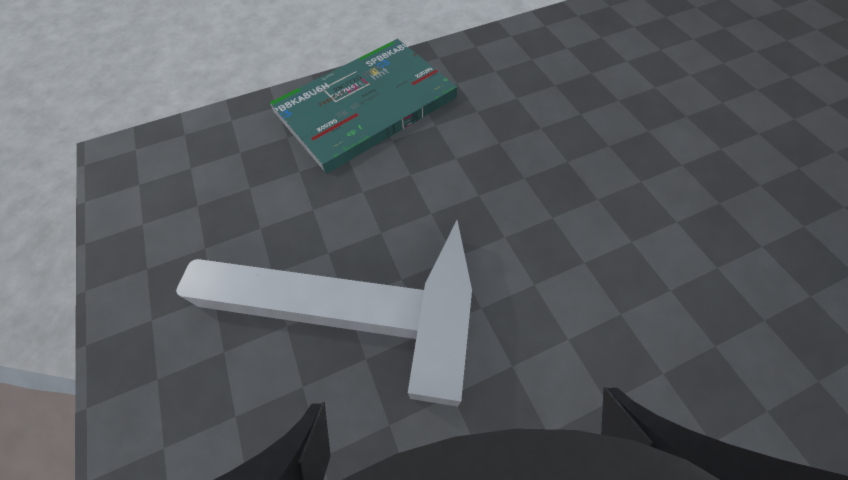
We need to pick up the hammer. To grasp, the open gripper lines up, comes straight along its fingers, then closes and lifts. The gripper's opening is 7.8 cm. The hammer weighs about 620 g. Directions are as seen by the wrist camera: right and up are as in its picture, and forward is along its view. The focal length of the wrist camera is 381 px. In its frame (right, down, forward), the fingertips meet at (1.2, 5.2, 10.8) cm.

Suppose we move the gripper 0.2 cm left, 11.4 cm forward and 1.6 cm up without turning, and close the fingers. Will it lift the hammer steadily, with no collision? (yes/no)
no
